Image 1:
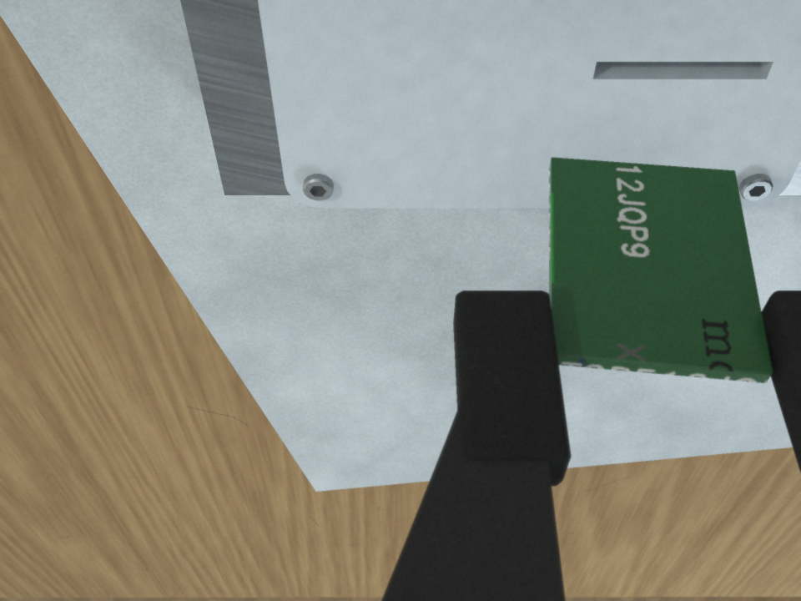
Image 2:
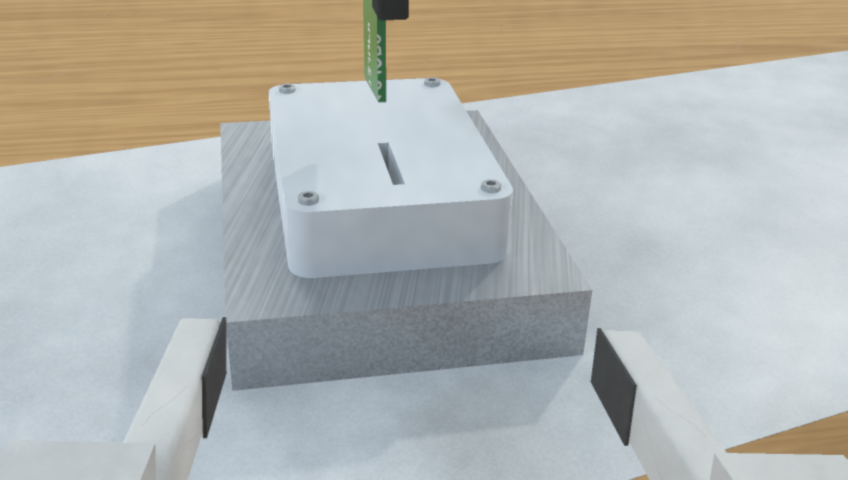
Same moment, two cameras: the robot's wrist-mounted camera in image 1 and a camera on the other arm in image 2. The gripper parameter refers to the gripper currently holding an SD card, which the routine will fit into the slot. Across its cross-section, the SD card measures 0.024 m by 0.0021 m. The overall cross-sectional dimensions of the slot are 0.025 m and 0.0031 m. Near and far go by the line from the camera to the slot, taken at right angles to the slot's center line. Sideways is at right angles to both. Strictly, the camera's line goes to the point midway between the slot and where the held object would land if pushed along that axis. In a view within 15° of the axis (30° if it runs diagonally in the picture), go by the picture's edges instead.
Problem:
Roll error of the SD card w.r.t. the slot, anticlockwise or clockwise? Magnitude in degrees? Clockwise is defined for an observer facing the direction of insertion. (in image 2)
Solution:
0°

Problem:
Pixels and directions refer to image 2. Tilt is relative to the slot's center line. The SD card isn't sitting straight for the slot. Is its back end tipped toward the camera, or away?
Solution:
Away

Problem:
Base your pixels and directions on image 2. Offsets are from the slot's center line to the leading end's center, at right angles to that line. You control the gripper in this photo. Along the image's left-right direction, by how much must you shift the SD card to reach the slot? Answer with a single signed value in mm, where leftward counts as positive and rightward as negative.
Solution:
-4.2 mm

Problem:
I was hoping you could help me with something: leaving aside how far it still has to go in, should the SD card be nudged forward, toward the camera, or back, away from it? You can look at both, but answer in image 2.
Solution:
forward

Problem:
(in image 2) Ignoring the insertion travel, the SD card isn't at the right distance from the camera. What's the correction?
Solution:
Bring it closer to the camera.

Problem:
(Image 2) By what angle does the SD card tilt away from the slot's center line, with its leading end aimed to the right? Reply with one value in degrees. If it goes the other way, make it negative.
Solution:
1
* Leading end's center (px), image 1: (640, 168)
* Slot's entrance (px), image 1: (682, 70)
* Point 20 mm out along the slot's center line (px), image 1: (713, 169)
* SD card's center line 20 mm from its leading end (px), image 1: (651, 285)
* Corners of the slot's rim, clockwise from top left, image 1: (596, 61), (773, 61), (766, 79), (592, 79)
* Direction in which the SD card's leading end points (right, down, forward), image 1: [0.11, -0.79, 0.60]
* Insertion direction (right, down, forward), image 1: [0.00, -0.79, 0.61]
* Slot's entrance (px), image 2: (390, 162)
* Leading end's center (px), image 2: (374, 89)
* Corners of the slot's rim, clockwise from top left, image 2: (377, 143), (388, 142), (405, 184), (392, 185)
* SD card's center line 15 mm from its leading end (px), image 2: (374, 30)
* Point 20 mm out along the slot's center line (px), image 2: (391, 89)
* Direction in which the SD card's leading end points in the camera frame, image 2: [-0.01, 0.91, 0.41]
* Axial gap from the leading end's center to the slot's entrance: 16.9 mm
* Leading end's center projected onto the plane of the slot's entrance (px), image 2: (374, 150)
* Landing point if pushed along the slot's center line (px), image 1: (620, 87)
